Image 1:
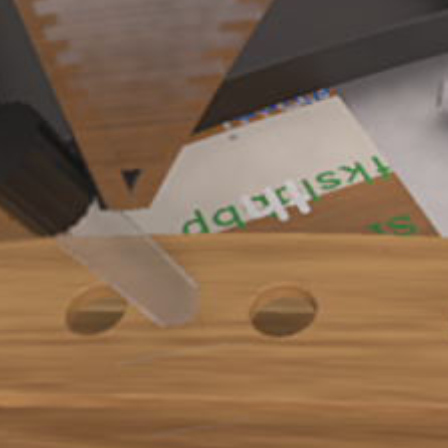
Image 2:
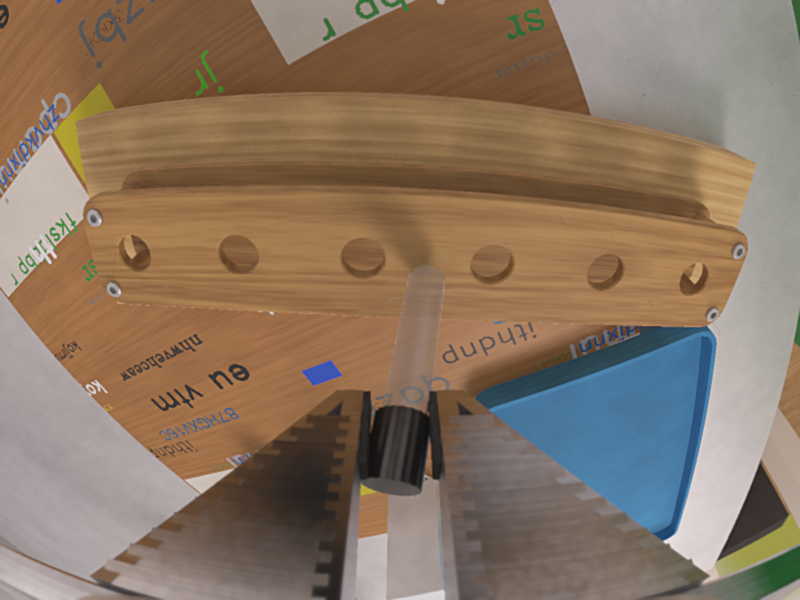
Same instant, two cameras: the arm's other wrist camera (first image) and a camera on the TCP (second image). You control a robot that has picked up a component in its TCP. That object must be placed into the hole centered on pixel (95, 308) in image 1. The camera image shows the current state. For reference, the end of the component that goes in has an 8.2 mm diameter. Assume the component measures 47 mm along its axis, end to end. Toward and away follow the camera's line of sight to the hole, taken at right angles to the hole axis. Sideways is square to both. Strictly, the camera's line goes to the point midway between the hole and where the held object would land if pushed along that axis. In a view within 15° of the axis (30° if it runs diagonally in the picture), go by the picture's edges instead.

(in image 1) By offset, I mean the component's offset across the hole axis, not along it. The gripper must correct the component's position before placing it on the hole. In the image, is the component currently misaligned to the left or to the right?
To the right
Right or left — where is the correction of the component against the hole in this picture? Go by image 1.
Left
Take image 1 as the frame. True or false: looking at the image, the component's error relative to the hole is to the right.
True
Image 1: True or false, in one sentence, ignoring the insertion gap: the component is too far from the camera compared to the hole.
False, it is not too far from the camera.
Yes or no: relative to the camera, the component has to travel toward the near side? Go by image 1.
No
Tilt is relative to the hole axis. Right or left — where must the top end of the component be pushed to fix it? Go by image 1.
It must be pushed to the right.
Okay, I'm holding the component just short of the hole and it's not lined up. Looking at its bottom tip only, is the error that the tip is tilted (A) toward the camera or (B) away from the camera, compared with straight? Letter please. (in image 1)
B
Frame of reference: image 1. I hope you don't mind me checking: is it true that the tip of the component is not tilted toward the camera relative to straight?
Yes
